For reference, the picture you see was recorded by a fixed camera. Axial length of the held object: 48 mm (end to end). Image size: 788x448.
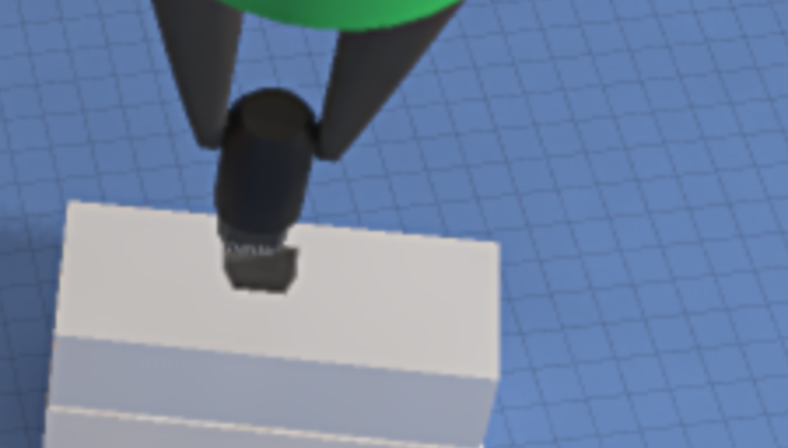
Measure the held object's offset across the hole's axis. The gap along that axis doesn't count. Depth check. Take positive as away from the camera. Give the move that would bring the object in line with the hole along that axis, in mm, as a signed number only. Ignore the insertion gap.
+7.5
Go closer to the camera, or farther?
Farther.
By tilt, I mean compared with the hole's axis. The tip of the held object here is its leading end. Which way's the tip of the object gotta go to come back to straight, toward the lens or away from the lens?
Toward
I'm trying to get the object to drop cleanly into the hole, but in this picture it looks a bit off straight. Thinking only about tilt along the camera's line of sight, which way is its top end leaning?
Toward the camera
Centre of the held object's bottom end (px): (251, 230)
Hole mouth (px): (260, 267)
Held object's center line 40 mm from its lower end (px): (270, 134)
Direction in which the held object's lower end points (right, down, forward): [0.02, 0.50, 0.86]
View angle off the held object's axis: 26°
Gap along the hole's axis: 0.0219 m
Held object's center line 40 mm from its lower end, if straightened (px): (270, 100)
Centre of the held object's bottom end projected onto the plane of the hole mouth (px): (242, 296)
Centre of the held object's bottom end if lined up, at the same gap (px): (270, 201)
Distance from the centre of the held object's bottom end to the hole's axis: 0.0079 m
